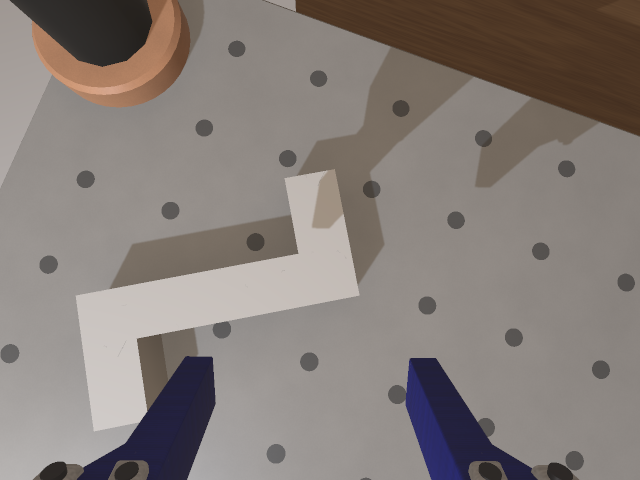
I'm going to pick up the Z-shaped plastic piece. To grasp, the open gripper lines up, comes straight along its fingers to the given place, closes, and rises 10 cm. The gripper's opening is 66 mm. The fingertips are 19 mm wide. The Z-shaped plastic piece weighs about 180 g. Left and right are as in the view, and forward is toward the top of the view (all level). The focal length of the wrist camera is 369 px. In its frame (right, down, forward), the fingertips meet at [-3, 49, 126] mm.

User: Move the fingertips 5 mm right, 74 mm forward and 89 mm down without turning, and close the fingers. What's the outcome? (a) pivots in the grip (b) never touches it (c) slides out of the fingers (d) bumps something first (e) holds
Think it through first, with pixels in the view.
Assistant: Open fingertips: [266, 209] and [375, 211]
Their height above the table: 13 mm
Way in: clear.
The fingers overlap it by 22 mm from their tips.
Width at the pads: 32 mm
Once gripped, the pads press on it head-on.
Weight: about 180 g
Center of mass: [225, 293]
The pads can hold that.
Answer: e

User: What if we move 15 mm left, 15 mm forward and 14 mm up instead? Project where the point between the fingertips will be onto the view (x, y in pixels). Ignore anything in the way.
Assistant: [263, 345]

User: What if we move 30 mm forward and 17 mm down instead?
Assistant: [311, 289]

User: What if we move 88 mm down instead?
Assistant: [311, 336]

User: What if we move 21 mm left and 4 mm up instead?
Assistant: [247, 385]
